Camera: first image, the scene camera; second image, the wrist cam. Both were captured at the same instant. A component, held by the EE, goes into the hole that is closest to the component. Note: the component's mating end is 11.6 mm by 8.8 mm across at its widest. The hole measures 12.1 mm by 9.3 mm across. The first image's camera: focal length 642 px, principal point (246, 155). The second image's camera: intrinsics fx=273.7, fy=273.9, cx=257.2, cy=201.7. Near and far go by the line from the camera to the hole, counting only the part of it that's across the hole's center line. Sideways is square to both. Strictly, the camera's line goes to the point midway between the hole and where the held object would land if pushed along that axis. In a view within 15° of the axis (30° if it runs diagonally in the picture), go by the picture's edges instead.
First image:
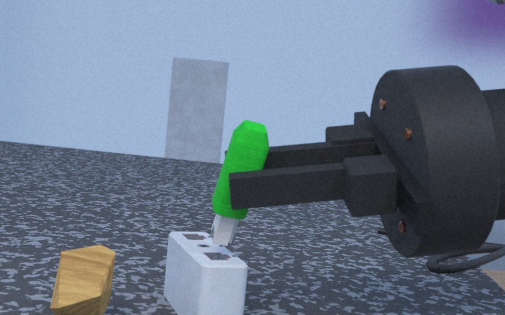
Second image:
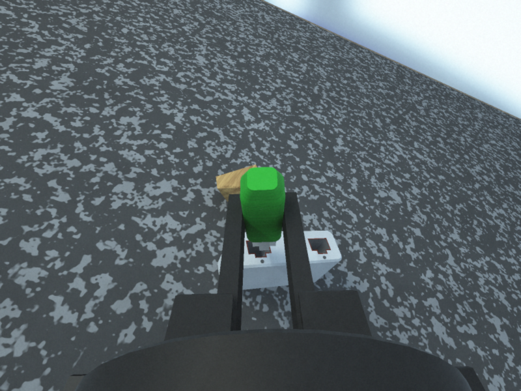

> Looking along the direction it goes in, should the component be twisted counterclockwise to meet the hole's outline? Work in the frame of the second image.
Yes.
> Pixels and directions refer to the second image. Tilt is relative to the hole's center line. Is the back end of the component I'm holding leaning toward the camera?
Yes.
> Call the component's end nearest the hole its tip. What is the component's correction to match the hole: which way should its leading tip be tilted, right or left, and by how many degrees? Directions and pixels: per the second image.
Left, 12.5 degrees
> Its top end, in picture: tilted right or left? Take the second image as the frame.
left
